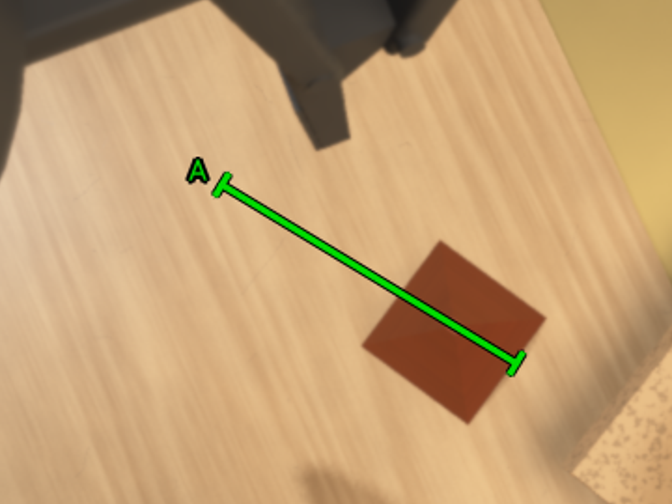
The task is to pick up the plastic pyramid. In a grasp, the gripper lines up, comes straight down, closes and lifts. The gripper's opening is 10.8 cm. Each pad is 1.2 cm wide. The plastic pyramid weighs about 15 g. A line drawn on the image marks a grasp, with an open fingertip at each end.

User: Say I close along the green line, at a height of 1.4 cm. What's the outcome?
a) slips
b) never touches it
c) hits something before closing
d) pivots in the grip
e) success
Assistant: a
